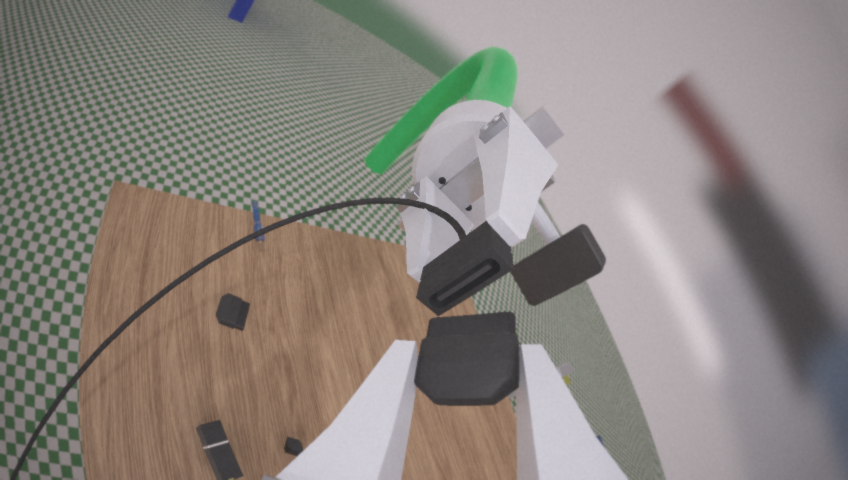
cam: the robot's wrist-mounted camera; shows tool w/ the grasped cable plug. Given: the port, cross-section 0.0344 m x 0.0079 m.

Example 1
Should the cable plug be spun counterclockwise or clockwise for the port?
Counterclockwise
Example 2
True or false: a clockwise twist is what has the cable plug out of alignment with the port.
True
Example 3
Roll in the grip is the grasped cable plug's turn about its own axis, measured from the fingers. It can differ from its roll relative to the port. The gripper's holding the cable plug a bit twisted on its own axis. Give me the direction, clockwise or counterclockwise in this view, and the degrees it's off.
Counterclockwise, 15°
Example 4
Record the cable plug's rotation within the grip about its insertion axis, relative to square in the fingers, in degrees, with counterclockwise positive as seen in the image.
+15°
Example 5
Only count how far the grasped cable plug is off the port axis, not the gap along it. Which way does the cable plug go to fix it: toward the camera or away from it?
Toward the camera, 7.4 mm.
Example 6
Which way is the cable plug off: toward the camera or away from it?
Away from the camera, 7.4 mm.
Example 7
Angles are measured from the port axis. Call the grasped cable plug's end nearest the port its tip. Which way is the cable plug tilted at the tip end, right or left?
Right
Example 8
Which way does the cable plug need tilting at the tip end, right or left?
Left
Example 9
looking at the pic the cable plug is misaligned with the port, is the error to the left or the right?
to the right
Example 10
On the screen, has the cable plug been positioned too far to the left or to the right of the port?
It has been positioned too far to the right.
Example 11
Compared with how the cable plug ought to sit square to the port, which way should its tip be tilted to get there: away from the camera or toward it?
Away from the camera
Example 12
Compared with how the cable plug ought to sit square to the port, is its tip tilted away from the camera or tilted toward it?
Toward it
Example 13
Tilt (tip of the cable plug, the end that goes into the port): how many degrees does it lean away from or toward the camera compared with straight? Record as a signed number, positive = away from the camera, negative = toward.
-12°
